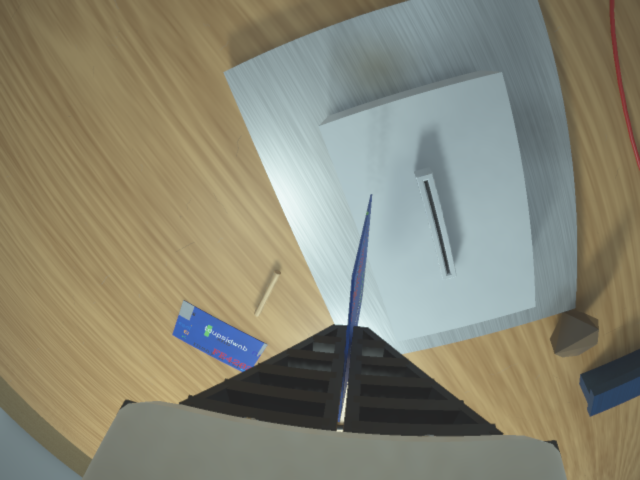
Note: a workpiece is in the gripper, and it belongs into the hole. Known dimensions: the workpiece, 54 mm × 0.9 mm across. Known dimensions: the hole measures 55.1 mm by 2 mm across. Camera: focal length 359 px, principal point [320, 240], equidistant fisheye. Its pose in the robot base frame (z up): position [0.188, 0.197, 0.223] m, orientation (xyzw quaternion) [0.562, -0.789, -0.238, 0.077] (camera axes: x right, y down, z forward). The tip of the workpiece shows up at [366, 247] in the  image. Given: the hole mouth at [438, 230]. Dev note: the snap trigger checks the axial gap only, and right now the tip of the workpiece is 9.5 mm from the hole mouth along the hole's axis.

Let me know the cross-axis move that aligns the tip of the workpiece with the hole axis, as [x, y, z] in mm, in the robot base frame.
[-6.2, -36.6, 0.0]

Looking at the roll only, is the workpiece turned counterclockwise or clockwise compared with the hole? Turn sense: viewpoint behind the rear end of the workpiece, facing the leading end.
Clockwise

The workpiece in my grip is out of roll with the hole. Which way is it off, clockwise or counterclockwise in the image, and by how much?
Clockwise, by 22.2°.

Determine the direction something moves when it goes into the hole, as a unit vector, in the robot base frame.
[0.00, 0.00, -1.00]

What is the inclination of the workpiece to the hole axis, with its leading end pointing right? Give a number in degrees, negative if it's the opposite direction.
0.8

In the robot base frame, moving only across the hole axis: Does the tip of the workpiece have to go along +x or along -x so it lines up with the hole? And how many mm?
-x, 6.2 mm

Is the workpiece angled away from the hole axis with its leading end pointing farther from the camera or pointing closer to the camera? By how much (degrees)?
Farther, 7.1°

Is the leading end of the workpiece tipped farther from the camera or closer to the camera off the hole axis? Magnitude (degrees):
Farther, 7.1°

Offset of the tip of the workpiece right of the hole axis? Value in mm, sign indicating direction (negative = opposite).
-37.1
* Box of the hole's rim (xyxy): [424, 180, 450, 274]
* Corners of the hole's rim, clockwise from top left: [424, 182], [428, 180], [450, 273], [447, 274]
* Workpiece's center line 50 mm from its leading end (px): [357, 298]
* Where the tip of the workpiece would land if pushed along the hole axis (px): [367, 238]
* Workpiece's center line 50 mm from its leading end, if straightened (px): [362, 311]
